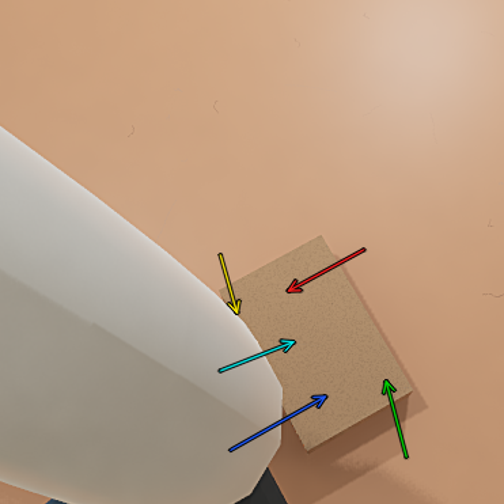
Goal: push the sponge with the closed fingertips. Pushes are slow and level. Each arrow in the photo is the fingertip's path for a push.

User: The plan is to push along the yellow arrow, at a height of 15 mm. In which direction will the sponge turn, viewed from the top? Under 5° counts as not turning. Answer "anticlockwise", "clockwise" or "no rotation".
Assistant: anticlockwise
